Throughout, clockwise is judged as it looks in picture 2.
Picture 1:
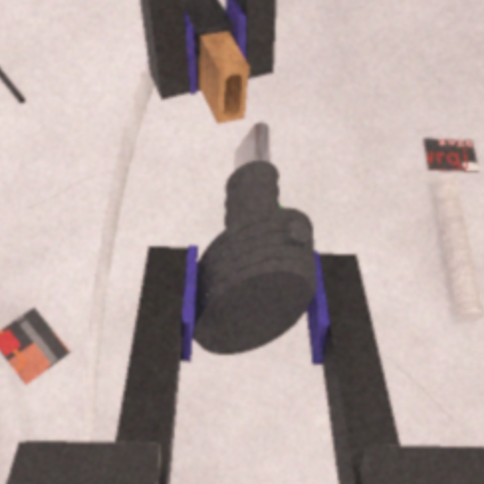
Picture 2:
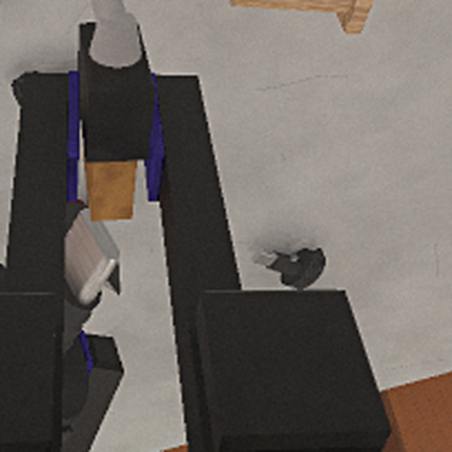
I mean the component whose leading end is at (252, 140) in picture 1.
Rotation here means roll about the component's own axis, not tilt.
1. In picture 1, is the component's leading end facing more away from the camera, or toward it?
Away

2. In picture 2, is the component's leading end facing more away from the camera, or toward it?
Toward

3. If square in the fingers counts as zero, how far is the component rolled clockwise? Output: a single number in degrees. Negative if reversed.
-23.2
